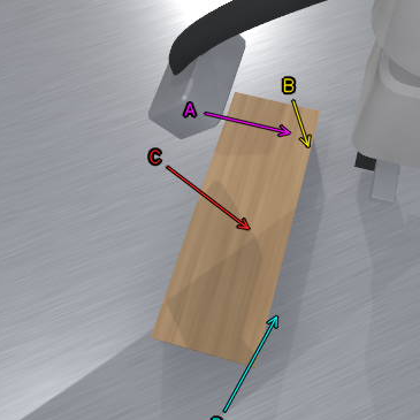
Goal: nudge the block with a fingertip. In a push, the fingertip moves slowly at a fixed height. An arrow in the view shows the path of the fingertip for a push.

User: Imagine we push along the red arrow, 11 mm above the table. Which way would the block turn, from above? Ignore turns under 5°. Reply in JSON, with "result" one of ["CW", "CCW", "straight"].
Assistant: {"result": "straight"}

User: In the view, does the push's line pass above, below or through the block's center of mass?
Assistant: Through it

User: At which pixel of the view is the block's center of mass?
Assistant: [244, 222]

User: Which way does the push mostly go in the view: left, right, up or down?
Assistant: right

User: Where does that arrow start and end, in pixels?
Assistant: From [167, 167] to [248, 228]
